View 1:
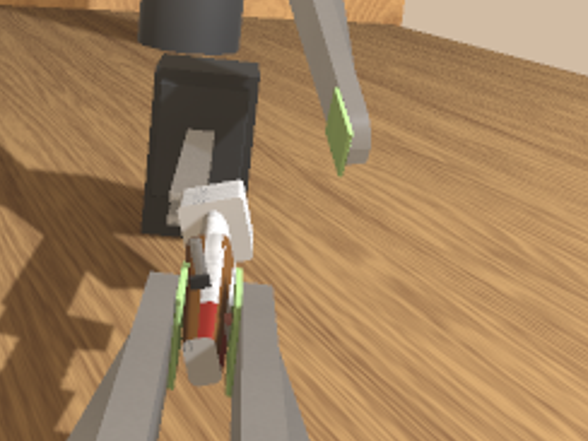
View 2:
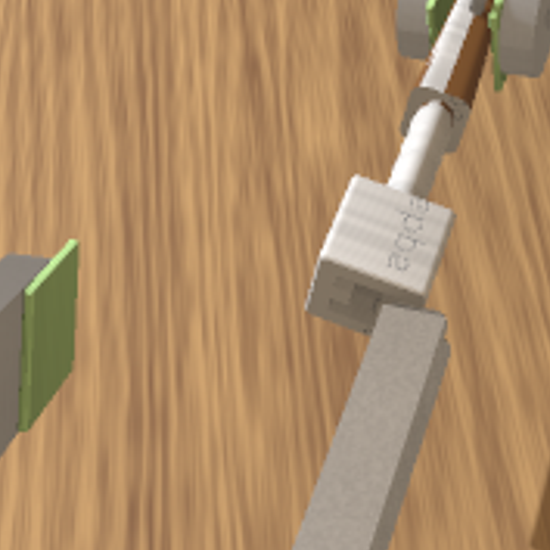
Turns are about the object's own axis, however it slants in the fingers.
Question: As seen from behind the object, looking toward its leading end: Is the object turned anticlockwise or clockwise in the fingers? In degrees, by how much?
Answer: 17 degrees anticlockwise
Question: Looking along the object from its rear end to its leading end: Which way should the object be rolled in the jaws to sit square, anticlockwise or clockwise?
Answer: Clockwise
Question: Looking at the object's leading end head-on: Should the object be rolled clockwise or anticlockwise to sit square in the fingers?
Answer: Anticlockwise
